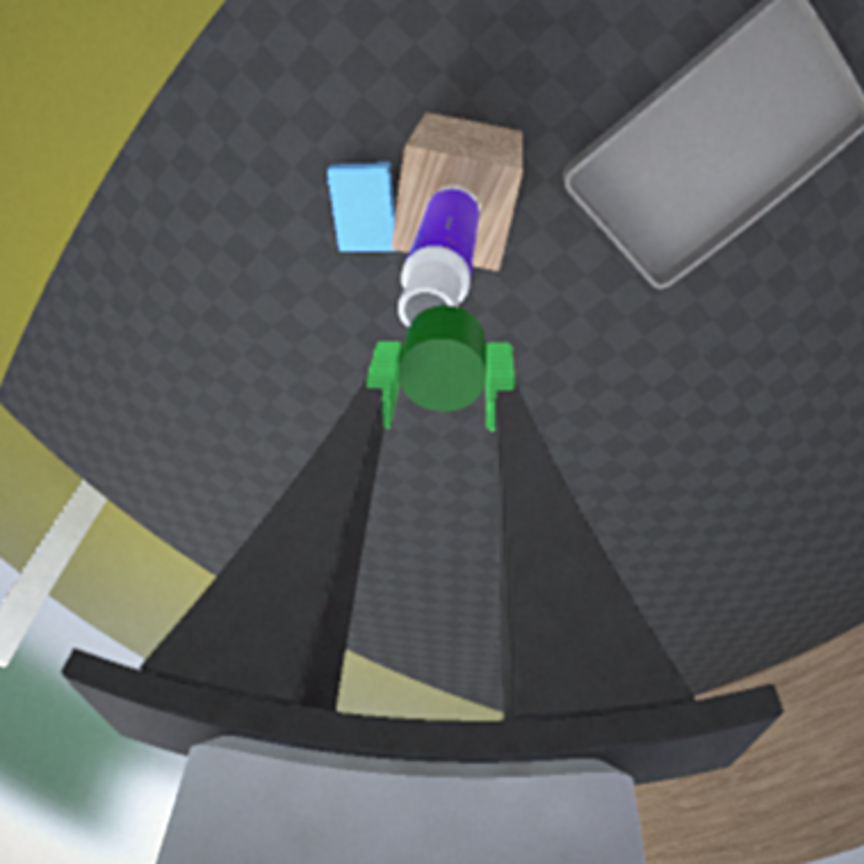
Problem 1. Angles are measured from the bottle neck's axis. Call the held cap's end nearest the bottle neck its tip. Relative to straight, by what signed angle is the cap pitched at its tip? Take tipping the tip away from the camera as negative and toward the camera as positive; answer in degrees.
-7°
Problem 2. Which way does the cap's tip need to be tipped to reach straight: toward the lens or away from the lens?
Toward the lens, by 7°.
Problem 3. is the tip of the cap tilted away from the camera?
yes
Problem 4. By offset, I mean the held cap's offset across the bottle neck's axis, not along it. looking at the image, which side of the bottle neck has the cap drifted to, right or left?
right
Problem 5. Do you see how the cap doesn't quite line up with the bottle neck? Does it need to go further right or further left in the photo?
It needs to go further left.
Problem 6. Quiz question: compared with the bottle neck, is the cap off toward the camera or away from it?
Toward it
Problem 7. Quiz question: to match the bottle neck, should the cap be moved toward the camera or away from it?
Away from it
